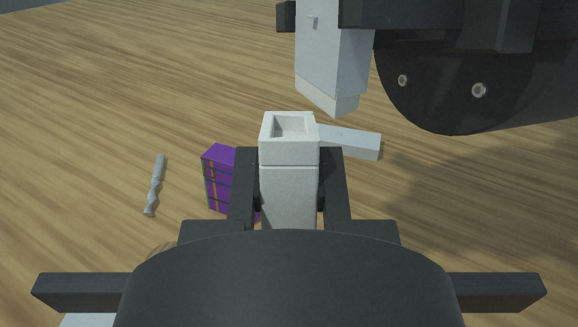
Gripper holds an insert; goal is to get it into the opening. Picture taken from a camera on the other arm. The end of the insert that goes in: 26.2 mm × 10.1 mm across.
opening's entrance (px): (289, 124)
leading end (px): (326, 100)
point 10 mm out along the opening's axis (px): (289, 95)
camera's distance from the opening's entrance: 12.1 cm
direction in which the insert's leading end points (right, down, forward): [-0.01, 0.83, 0.55]
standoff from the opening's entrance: 8.7 mm
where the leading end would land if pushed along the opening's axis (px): (325, 126)
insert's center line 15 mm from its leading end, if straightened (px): (328, 53)
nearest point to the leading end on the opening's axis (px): (289, 99)

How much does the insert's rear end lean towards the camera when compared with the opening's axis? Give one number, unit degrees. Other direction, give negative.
+10

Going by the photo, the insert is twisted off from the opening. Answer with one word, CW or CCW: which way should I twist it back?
CW

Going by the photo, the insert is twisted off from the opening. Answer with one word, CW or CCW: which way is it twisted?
CCW

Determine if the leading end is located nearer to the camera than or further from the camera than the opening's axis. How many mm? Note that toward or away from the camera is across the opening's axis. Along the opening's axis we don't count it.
1.9 mm nearer

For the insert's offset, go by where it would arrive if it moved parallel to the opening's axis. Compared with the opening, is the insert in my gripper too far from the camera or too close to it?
It's too close to the camera.
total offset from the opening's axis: 12.5 mm
